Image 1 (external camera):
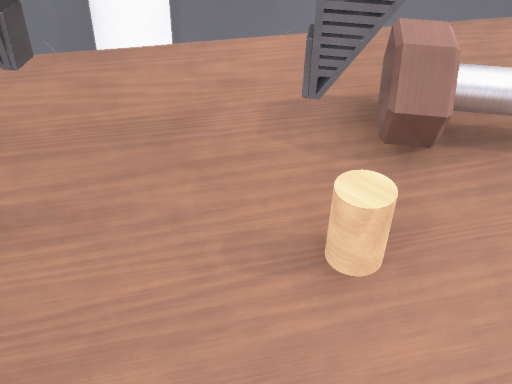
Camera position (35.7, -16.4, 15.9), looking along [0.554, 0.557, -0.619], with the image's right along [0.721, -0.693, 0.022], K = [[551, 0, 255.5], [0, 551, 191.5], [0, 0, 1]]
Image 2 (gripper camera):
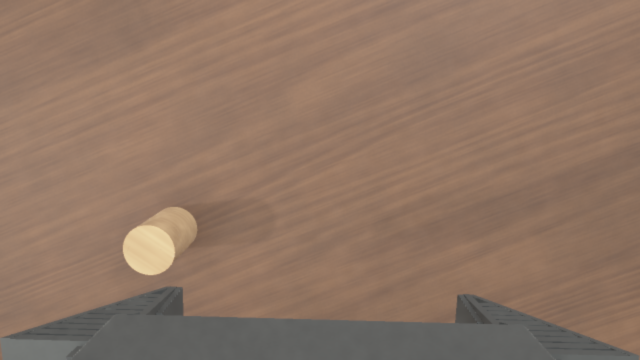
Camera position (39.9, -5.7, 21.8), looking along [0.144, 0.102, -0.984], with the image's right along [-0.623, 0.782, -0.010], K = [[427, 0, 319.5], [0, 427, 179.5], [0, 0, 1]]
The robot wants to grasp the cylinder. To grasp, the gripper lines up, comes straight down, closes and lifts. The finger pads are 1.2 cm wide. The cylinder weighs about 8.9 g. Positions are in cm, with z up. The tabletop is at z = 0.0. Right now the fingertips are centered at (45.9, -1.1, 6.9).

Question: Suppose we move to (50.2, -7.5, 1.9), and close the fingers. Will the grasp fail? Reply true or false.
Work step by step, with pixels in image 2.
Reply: Open fingertips: (60, 245) and (268, 250)
Their height above the table: 1.9 cm
Way in: clear.
The fingers overlap it by 1.6 cm from their tips.
Width at the pads: 2.2 cm
Once gripped, the pads press on it head-on.
Weight: about 8.9 g
Center of mass: (163, 238), 0.4 cm horizontally from the middle of where it's gripped
The pads can hold that.
Answer: false
